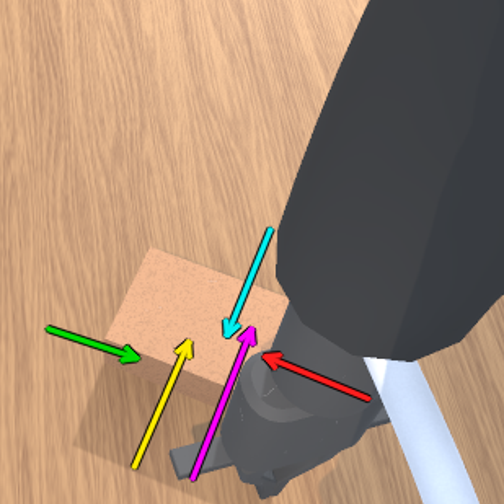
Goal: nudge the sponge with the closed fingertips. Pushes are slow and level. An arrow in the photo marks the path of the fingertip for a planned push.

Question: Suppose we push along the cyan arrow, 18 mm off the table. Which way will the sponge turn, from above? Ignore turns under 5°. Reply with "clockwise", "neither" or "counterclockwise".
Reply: clockwise
